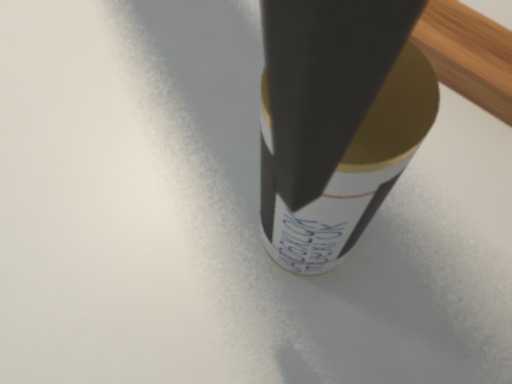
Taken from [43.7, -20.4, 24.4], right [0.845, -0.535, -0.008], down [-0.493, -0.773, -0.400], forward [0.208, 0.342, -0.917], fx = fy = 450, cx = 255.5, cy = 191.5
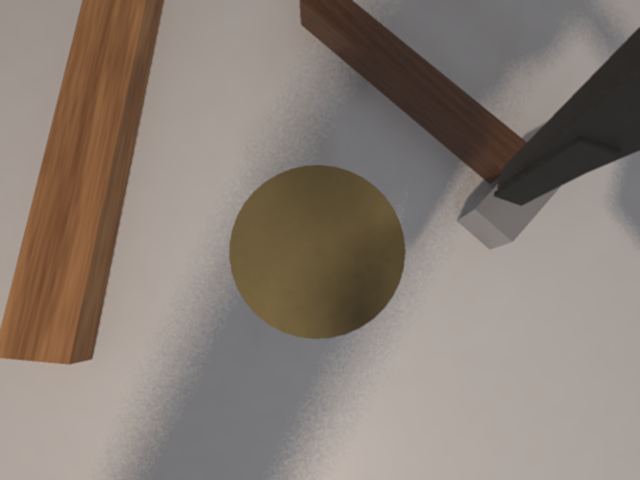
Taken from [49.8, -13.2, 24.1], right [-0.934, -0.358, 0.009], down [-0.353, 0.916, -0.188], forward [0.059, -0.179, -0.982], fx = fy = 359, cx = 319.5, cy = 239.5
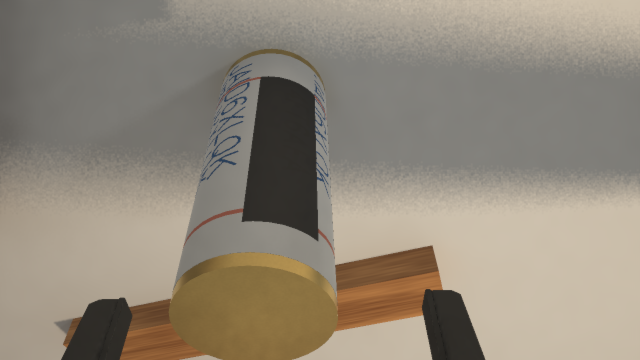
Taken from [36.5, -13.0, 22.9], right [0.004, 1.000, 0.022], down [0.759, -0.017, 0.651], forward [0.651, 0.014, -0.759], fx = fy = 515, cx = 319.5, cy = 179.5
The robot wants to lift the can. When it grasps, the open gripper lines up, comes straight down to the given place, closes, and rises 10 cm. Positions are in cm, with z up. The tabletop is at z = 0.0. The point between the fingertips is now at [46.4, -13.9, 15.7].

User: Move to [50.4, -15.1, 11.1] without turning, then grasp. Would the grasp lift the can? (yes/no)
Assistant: yes

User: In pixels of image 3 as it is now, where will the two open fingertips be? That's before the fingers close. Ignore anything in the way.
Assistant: [156, 267] and [351, 262]

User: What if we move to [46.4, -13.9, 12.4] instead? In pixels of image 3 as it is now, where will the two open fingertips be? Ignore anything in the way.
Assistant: [157, 208] and [400, 202]
